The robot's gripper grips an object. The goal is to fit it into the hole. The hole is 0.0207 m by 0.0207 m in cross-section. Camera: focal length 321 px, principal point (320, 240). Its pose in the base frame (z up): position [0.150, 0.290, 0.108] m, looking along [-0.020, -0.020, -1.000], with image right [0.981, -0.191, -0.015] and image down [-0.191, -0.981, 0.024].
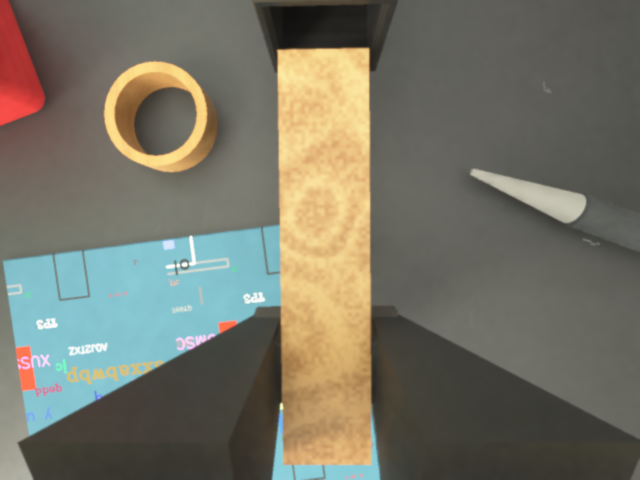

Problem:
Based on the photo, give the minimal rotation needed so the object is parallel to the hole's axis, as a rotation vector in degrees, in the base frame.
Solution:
[0, 0, 0]
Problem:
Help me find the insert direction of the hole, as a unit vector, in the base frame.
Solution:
[0.18, 0.98, 0.00]
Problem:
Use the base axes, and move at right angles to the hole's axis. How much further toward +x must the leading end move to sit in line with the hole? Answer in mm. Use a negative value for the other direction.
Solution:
0.4
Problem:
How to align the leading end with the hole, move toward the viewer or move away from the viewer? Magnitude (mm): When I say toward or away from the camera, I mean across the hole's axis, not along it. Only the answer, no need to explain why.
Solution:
4.6 mm toward
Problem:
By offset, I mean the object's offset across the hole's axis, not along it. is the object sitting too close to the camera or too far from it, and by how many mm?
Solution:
too far from the camera, 4.6 mm
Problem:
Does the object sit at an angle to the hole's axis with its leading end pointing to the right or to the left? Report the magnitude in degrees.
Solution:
0 deg
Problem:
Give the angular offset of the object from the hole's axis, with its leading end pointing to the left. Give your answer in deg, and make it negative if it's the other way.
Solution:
0
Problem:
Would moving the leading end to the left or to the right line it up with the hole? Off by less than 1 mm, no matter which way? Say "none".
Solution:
none
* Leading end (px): (323, 71)
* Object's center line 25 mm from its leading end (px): (324, 181)
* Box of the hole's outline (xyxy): [268, 8, 382, 68]
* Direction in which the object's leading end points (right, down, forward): [-0.01, -1.00, -0.02]
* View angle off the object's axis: 64 deg
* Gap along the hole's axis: 3.8 mm
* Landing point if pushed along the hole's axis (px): (323, 55)
